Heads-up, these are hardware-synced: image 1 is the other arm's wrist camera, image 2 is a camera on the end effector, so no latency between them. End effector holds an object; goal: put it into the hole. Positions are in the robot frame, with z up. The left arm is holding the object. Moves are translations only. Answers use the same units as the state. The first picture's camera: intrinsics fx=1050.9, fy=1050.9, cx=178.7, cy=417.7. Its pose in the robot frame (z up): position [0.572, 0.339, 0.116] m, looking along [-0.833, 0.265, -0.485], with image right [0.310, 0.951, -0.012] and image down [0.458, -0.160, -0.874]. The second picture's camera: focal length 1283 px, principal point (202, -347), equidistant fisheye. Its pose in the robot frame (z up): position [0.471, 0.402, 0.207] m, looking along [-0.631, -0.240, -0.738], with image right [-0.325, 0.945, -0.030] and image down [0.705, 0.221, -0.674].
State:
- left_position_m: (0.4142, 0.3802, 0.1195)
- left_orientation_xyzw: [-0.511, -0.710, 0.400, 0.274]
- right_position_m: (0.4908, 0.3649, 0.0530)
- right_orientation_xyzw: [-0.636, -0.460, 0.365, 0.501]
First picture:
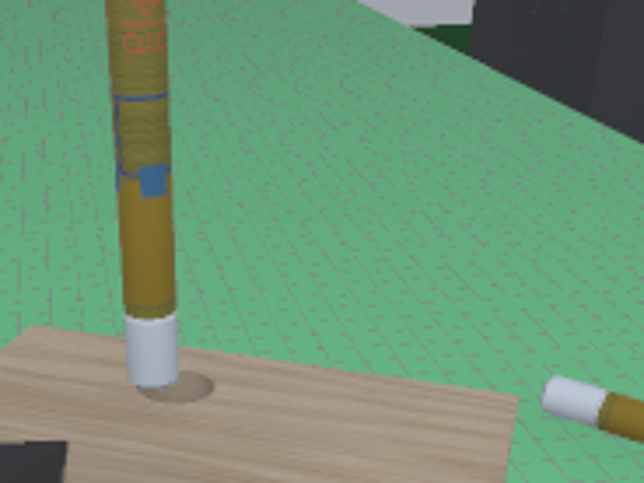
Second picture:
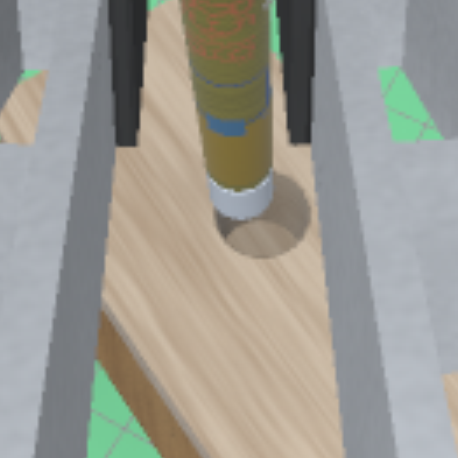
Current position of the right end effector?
(0.4908, 0.3649, 0.0530)
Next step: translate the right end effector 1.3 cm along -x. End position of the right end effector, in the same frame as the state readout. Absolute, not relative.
(0.4778, 0.3649, 0.0530)
